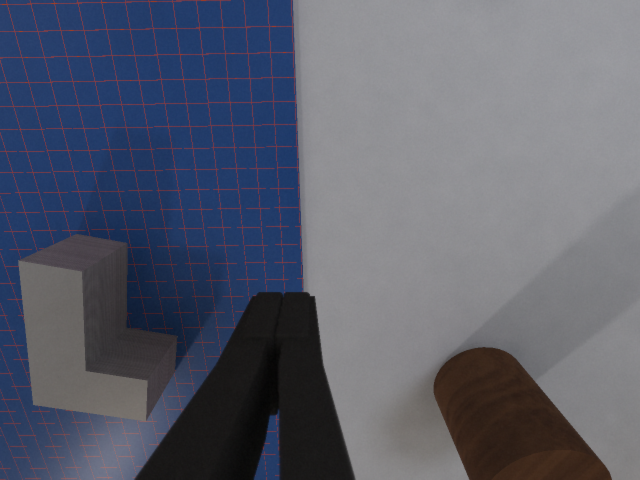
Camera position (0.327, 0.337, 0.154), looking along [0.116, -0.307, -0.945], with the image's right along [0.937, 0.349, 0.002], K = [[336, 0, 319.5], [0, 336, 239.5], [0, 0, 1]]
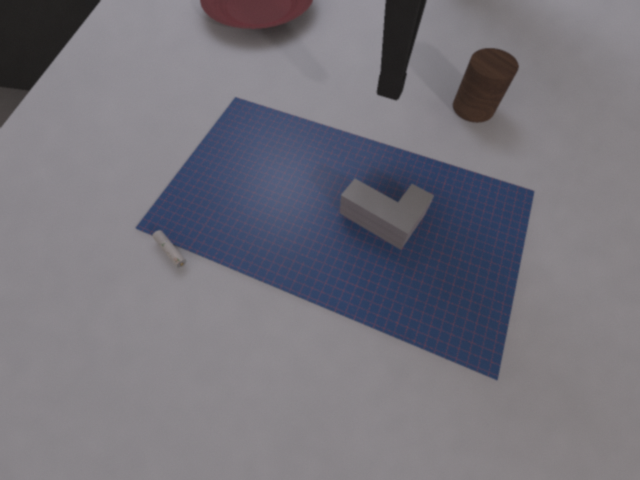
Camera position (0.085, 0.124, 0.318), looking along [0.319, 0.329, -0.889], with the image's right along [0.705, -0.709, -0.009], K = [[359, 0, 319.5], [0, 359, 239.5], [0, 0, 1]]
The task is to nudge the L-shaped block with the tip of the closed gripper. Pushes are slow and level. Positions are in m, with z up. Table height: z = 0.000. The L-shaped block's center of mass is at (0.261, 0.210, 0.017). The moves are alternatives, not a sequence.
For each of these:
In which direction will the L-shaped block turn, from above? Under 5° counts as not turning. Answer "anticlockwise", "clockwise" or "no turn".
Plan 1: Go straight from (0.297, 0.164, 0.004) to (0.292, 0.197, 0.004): anticlockwise
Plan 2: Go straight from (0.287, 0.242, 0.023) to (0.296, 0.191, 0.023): clockwise
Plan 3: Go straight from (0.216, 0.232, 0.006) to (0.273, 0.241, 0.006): clockwise
